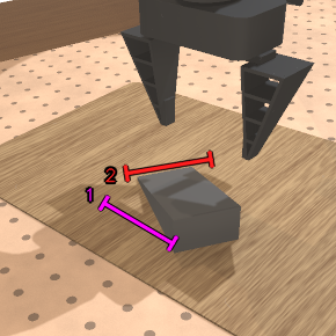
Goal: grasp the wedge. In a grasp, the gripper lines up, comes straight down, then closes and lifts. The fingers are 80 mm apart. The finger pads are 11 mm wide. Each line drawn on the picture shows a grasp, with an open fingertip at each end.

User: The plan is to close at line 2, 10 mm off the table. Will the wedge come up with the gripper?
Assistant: No.
